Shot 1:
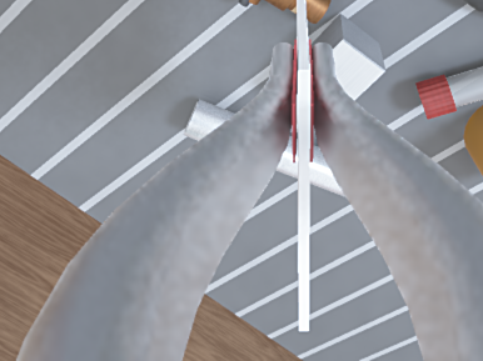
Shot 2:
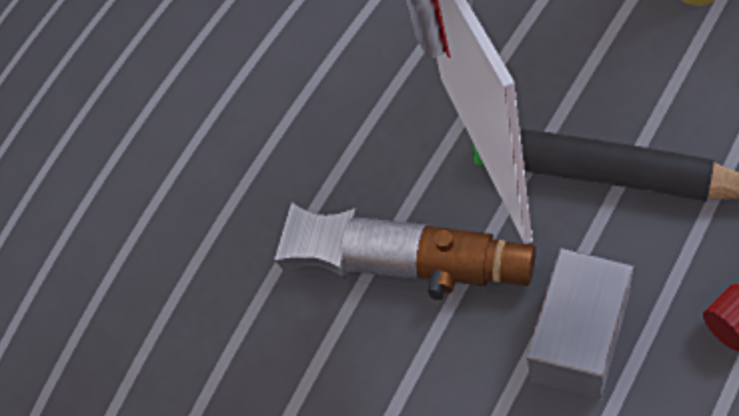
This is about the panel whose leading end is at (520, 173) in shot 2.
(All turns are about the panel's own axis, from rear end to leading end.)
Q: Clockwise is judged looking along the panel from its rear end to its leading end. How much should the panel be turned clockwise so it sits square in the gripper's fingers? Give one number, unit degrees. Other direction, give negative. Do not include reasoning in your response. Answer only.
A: +1
